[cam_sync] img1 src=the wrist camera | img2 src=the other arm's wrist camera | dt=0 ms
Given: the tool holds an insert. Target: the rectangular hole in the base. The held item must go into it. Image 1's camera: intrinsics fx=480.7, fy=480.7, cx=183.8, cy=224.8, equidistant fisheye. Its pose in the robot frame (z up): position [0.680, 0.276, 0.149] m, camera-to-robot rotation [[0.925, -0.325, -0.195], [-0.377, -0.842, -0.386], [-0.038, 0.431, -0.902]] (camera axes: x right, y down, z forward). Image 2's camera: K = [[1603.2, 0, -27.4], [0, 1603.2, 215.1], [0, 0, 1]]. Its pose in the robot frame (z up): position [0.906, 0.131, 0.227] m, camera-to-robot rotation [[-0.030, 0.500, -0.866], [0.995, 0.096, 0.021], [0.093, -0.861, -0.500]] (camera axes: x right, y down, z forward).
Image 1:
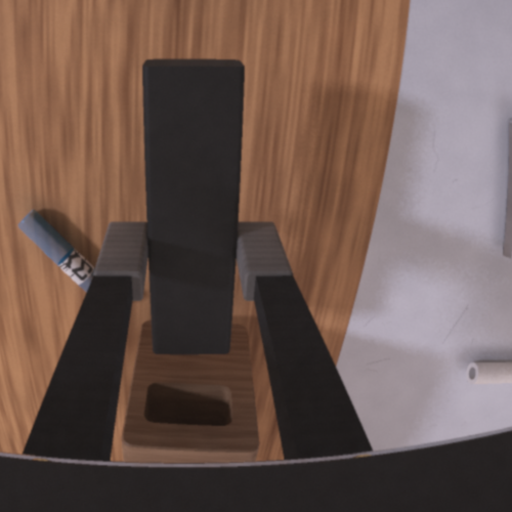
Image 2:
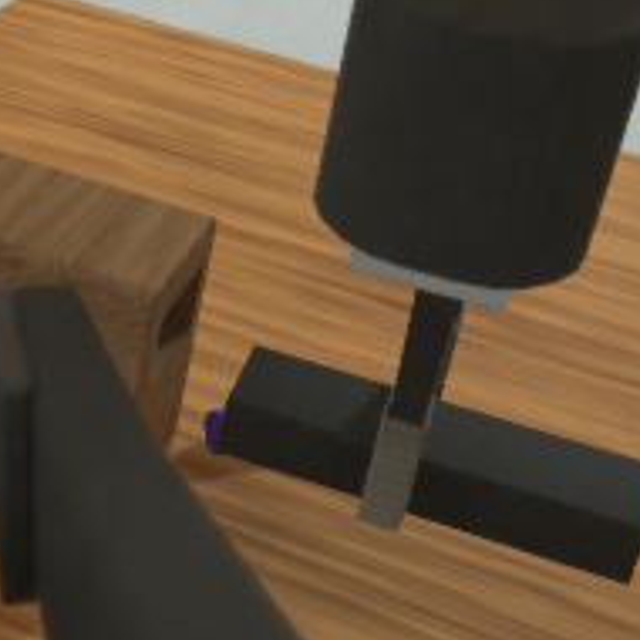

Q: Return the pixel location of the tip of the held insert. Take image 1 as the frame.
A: [191, 339]
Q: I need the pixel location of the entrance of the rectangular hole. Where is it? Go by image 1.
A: [188, 403]
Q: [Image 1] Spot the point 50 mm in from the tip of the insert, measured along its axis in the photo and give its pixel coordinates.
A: [192, 179]
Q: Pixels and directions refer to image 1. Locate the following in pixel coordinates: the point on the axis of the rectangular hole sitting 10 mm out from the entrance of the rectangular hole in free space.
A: [190, 379]
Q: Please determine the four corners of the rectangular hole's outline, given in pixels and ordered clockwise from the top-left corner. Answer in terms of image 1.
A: [148, 381], [230, 385], [233, 426], [142, 422]
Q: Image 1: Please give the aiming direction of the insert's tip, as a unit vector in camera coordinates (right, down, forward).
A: [0.00, 0.90, 0.44]
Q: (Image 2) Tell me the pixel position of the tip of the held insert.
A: [236, 397]
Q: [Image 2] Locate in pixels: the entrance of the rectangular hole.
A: [176, 324]
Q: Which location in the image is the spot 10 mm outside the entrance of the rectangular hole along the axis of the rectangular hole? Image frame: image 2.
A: [224, 340]
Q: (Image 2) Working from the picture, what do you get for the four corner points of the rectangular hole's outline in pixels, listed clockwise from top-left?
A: [204, 261], [190, 329], [148, 390], [161, 319]
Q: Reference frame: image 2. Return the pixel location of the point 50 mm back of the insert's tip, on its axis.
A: [487, 476]
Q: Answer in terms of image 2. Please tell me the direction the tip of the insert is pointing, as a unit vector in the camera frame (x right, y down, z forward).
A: [-0.91, -0.27, 0.32]
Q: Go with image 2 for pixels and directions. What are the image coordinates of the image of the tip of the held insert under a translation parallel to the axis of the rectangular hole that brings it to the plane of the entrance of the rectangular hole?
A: [168, 373]
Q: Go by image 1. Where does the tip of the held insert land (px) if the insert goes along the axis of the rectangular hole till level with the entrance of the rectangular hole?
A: [189, 375]
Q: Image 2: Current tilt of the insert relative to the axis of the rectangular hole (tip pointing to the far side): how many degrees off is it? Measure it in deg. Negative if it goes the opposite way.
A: -1
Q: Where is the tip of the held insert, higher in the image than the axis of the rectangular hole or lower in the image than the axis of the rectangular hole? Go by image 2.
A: Lower
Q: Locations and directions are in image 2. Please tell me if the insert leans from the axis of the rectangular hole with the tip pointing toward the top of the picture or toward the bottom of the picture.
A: Down
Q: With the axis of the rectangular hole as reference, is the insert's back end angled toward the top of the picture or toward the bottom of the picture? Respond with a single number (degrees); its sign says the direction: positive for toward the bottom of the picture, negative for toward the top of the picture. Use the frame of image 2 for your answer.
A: -2
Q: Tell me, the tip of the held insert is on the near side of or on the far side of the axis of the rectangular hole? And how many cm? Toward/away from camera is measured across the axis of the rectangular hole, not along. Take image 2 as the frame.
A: Far side, 0.72 cm
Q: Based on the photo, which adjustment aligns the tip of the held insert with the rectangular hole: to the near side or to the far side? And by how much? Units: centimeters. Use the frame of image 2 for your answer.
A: Near side, 0.72 cm
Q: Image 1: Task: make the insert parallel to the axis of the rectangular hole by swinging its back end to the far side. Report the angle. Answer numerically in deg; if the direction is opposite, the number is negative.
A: 1
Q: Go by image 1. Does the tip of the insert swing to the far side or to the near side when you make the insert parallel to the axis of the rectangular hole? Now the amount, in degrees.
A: Near side, 1°
